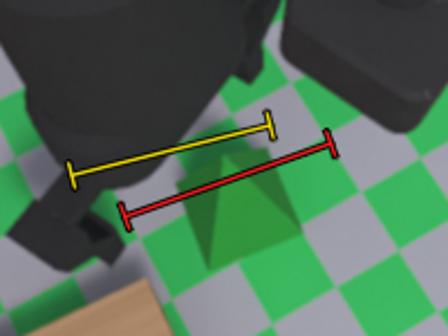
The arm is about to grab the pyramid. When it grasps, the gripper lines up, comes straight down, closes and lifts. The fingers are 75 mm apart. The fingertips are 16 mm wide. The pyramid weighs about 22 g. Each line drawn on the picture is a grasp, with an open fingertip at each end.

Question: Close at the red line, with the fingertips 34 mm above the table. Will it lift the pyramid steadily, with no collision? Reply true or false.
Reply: true
